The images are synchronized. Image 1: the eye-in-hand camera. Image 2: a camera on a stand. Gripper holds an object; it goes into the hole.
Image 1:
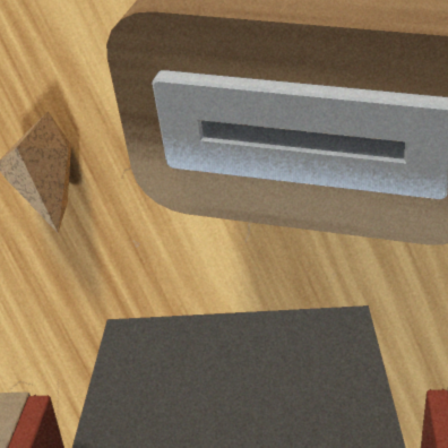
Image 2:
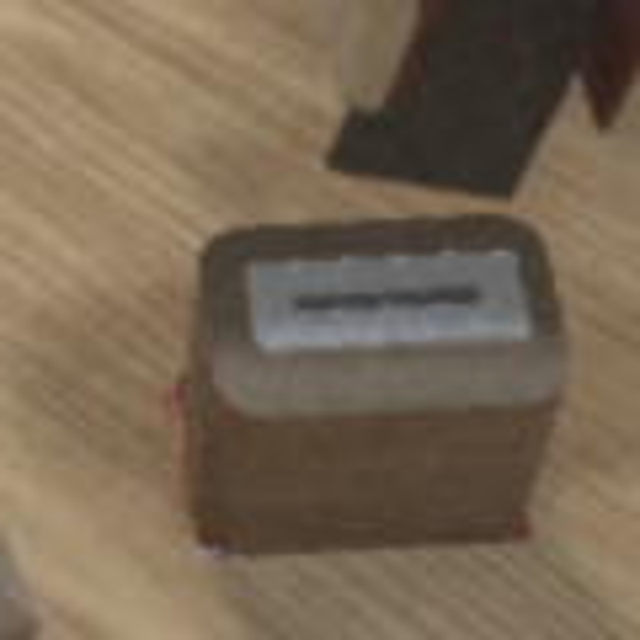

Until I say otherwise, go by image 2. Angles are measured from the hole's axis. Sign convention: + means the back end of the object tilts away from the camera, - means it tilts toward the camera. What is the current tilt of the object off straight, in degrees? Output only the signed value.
+19
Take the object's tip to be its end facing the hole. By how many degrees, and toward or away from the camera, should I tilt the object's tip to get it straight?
19 degrees, away from the camera.
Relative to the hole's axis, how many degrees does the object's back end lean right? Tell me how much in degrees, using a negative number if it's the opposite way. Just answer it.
11
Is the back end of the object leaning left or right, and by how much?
Right, 11°
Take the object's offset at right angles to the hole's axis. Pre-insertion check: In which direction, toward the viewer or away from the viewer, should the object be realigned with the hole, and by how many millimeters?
Away from the viewer, 2 mm
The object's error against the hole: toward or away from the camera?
Toward
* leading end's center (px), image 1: (240, 320)
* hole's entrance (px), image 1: (300, 141)
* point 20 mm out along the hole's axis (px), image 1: (267, 232)
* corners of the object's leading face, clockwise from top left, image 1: (107, 318), (368, 304), (367, 322), (110, 337)
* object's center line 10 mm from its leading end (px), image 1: (239, 376)
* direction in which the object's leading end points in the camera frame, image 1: [-0.09, -0.43, 0.90]
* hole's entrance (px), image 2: (388, 298)
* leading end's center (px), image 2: (418, 182)
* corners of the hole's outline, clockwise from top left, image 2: (292, 295), (480, 285), (484, 301), (295, 311)
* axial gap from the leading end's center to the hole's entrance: 33 mm
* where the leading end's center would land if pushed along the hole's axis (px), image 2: (389, 309)
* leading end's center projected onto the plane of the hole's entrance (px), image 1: (300, 153)
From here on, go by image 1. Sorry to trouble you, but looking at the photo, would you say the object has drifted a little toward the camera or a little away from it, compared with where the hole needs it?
away
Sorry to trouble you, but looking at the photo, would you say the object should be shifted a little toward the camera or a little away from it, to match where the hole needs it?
toward
